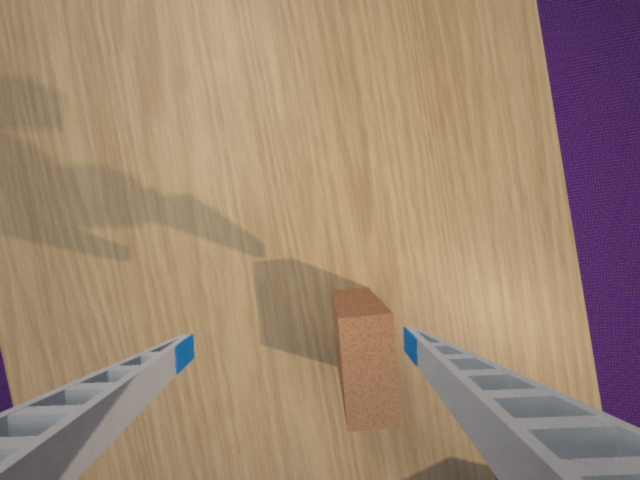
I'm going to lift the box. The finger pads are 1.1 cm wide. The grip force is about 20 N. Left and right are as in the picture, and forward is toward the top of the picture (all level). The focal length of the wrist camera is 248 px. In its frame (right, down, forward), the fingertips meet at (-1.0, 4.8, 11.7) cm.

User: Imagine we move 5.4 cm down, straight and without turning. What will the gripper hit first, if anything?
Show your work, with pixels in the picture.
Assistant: Path of the gripper's tip: (299, 342) to (305, 308)
Height above the table: 9.9 cm to 4.5 cm
After 2.8 cm, a finger hits the box at (387, 313).
Answer: The box
